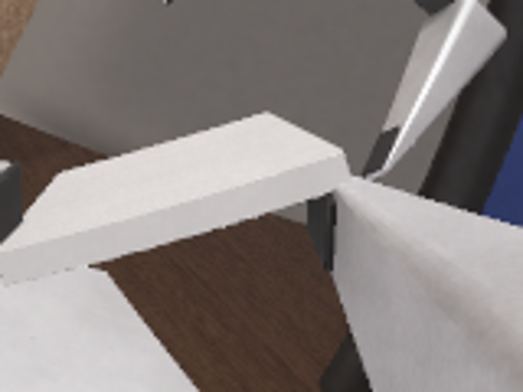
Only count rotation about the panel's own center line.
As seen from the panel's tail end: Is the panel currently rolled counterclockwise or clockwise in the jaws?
counterclockwise
